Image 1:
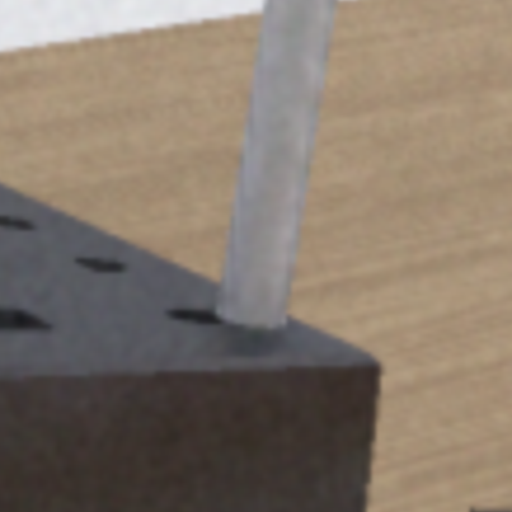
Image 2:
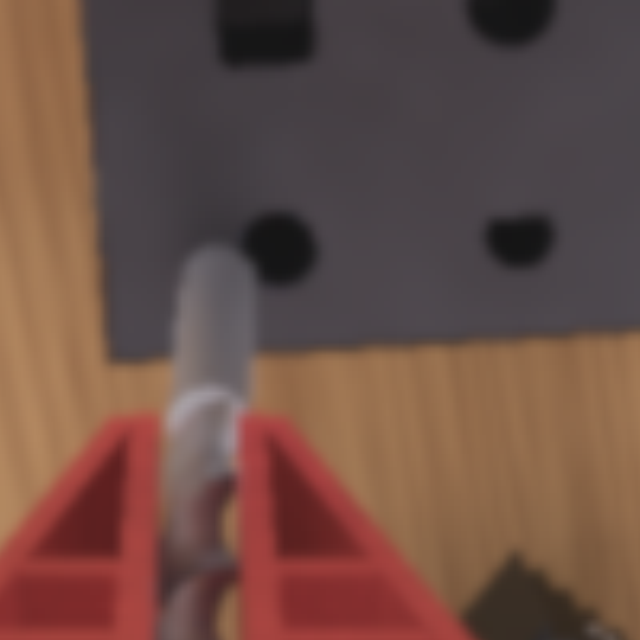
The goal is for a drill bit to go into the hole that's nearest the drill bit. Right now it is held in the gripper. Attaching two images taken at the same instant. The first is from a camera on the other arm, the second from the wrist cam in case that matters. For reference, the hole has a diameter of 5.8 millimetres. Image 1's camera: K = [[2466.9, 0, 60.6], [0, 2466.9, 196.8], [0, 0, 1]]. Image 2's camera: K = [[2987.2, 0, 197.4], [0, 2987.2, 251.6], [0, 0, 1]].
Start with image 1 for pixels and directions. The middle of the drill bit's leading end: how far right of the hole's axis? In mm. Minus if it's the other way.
3.9

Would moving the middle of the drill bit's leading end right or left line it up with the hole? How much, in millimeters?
left, 3.9 mm

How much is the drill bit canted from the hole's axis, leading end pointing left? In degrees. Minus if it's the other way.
3

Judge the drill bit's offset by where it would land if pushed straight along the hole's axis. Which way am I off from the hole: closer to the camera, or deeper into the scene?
Closer to the camera.
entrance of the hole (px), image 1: [200, 314]
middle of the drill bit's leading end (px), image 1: [249, 325]
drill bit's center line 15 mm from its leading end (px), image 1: [279, 138]
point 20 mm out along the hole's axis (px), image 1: [224, 67]
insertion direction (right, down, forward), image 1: [-0.08, 0.98, 0.17]
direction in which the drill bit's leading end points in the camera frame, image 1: [-0.14, 0.97, 0.18]
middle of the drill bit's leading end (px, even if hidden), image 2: [218, 278]
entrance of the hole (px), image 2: [278, 250]
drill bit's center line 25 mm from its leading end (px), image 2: [211, 393]
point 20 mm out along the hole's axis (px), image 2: [286, 324]
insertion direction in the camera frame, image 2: [0.00, -0.26, 0.97]
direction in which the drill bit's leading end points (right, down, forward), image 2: [0.03, -0.31, 0.95]
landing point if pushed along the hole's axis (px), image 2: [218, 277]
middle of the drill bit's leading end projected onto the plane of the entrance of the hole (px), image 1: [249, 328]

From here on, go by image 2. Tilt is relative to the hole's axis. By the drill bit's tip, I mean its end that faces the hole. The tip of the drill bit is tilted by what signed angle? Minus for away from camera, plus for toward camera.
+3°

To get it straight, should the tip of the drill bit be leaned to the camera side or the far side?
Lean it 3° to the far side.
